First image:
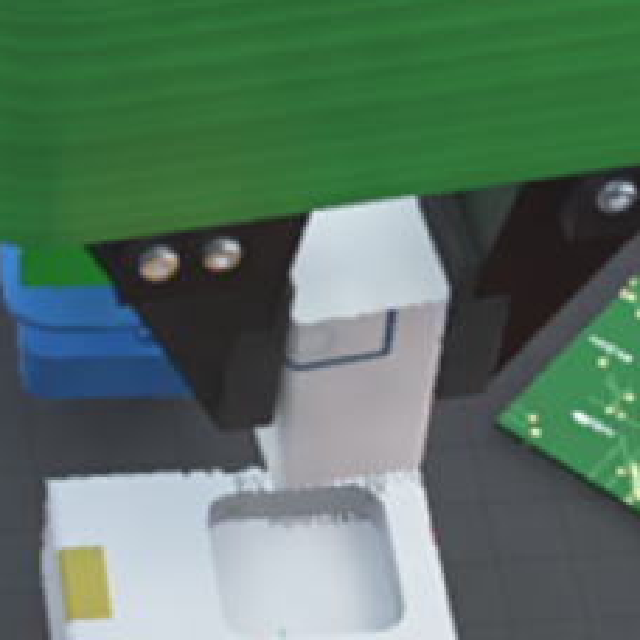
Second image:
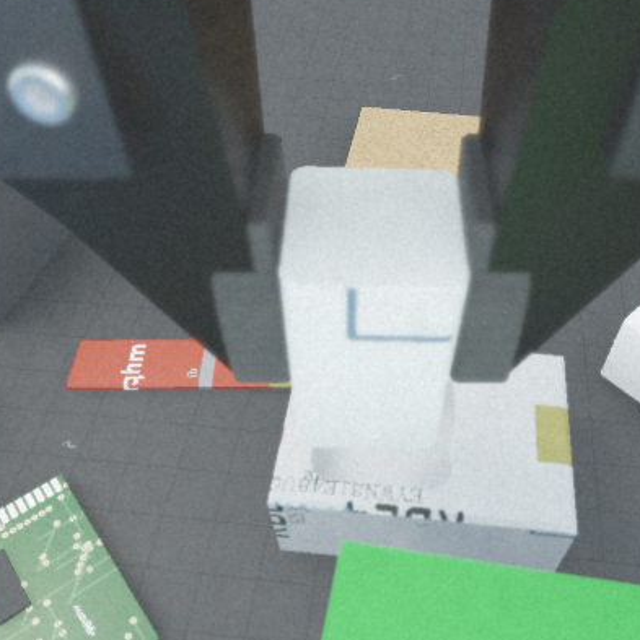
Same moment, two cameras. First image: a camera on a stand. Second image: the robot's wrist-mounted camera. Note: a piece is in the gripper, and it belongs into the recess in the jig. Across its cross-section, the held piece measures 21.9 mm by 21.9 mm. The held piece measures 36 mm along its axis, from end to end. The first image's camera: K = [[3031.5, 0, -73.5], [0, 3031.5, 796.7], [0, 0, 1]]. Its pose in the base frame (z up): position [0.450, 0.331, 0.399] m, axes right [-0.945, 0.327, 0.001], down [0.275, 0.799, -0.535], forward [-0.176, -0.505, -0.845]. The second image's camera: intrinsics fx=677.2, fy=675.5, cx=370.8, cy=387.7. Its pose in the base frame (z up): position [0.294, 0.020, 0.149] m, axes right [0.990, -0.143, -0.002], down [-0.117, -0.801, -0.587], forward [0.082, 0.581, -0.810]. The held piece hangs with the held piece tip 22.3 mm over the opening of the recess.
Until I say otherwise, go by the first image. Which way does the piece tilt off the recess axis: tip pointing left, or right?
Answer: Right
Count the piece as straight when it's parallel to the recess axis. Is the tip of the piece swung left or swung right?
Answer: It's swung right.
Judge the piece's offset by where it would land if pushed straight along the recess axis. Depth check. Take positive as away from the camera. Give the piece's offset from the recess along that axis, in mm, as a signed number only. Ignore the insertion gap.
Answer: +8.7
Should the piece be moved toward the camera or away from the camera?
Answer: toward the camera
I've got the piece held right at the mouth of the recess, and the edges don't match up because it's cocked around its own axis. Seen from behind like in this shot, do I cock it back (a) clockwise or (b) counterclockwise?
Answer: a
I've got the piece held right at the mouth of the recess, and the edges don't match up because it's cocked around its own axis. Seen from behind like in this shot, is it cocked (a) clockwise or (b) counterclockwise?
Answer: b
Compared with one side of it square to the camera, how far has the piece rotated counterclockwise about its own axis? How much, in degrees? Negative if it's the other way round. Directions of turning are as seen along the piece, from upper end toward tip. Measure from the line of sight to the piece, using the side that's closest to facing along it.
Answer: 20
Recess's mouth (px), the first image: [304, 561]
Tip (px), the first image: [330, 421]
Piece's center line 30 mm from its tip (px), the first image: [348, 281]
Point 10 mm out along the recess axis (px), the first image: [312, 520]
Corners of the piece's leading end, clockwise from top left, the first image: [238, 377], [383, 352], [424, 467], [275, 493]
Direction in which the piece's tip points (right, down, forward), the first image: [0.03, 0.53, 0.85]
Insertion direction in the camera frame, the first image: [0.00, 0.54, 0.84]
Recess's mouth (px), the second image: [385, 424]
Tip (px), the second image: [366, 391]
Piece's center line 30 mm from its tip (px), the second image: [372, 258]
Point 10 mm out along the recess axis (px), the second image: [385, 395]
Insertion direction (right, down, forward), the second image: [0.00, 0.59, 0.81]
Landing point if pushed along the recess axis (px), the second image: [367, 458]
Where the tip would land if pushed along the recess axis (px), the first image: [313, 516]
